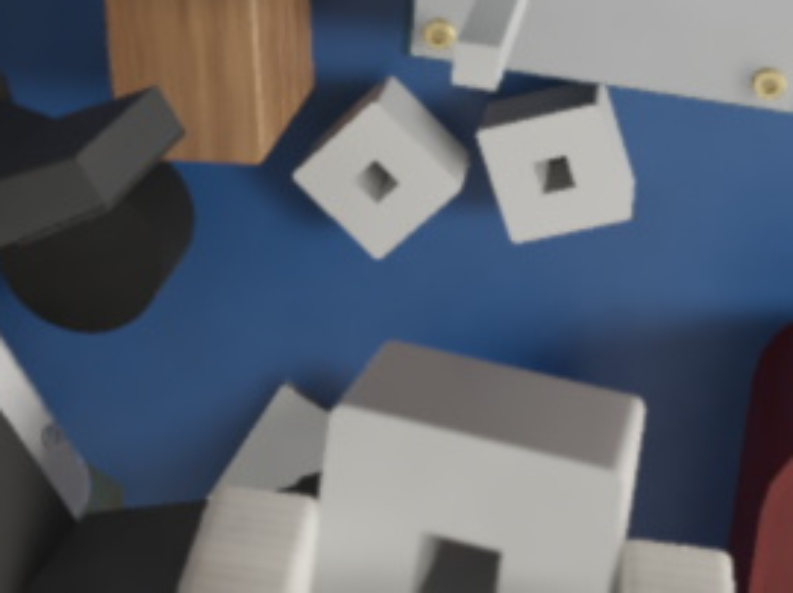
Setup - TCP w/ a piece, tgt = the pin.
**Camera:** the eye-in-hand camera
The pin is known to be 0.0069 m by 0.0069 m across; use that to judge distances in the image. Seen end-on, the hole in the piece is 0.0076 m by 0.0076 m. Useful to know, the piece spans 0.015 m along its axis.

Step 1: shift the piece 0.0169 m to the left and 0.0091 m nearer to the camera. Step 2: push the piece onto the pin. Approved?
Not yet. Tilt the piece's back end 7.4° to the right and 8.8° further from the camera, pivoting on its leading end. Then make that move, and slide it straight on.

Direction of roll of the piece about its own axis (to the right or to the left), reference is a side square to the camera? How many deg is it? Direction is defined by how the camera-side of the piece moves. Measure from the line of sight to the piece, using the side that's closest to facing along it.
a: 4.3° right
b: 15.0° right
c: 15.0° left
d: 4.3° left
c

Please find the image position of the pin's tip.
[476, 65]

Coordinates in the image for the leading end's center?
[494, 494]

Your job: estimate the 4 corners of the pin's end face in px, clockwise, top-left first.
[455, 41], [500, 48], [495, 90], [451, 83]

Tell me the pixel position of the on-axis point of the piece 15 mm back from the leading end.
[456, 578]

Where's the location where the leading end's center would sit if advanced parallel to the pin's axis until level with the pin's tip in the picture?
[565, 150]
